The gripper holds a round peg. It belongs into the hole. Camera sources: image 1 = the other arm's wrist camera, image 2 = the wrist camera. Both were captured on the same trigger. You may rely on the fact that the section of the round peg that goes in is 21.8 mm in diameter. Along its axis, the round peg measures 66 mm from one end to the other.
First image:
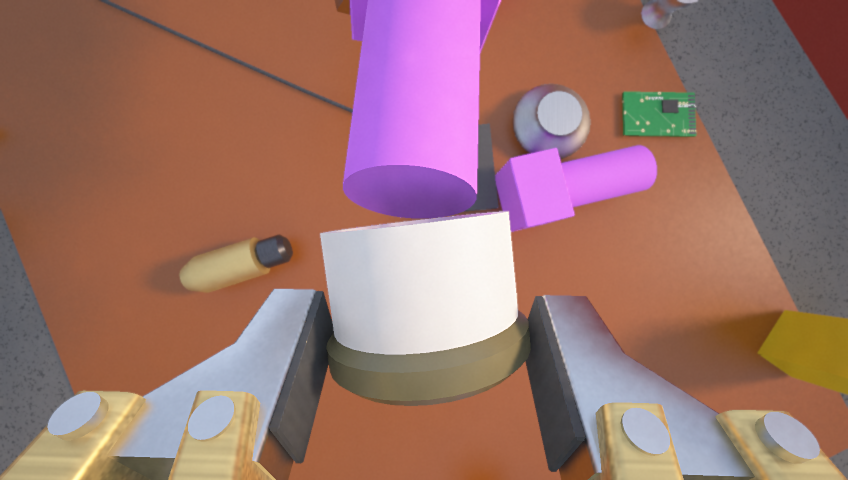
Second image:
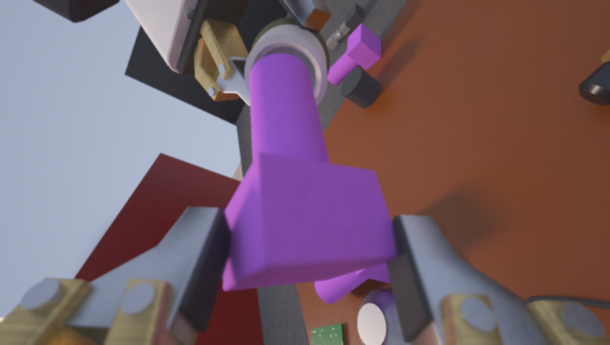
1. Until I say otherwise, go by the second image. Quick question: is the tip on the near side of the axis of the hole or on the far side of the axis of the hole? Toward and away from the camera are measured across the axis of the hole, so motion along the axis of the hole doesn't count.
near side

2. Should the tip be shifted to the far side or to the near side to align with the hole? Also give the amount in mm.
0.8 mm to the far side

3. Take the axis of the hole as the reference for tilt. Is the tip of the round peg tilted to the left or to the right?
The tip is tilted to the left.

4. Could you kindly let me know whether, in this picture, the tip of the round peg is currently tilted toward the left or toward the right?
The tip is tilted toward the left.

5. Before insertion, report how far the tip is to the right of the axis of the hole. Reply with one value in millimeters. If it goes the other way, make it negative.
-2.1

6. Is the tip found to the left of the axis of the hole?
yes

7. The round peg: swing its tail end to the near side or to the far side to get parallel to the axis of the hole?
near side

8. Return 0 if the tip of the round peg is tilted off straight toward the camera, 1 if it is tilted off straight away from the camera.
0
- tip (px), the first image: (410, 196)
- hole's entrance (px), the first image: (414, 221)
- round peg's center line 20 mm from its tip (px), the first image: (417, 94)
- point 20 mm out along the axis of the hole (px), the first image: (400, 103)
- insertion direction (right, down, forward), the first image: [0.12, 0.99, 0.08]
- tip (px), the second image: (280, 80)
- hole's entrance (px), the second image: (286, 80)
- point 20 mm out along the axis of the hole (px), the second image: (279, 103)
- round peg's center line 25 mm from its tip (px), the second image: (287, 135)
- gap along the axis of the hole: 4.3 mm
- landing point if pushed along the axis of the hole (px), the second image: (281, 76)
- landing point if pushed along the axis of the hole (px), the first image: (413, 222)

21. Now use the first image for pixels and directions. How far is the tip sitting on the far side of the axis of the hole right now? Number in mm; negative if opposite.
-2.2

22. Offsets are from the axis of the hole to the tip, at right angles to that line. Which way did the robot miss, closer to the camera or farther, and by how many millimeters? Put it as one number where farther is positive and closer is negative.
-2.2 mm

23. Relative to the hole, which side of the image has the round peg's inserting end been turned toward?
Left

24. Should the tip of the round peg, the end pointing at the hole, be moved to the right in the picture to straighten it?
Yes
